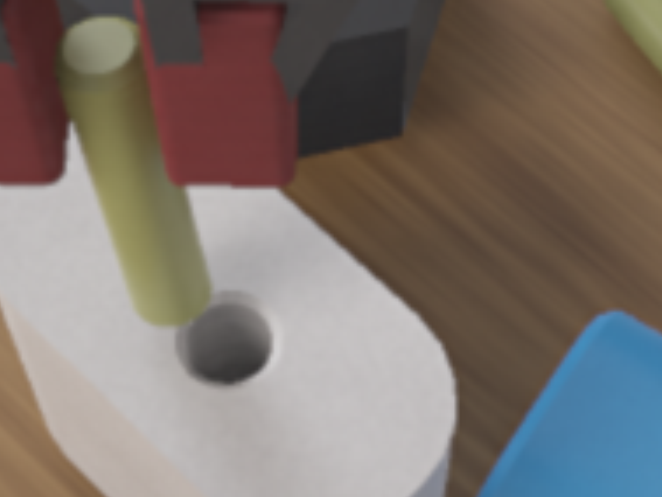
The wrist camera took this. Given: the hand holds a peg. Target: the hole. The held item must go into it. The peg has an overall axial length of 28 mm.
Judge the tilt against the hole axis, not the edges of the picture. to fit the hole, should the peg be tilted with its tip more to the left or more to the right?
left
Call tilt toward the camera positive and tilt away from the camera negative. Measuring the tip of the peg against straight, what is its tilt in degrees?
+9.3°
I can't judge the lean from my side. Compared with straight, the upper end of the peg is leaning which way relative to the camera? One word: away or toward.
away
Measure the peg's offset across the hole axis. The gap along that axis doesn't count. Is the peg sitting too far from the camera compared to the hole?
Yes
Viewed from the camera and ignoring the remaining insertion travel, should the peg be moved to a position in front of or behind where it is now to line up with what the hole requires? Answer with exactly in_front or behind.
in_front
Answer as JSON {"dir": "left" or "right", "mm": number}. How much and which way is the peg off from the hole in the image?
{"dir": "left", "mm": 3.5}
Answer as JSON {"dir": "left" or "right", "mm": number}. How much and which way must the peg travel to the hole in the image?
{"dir": "right", "mm": 3.5}
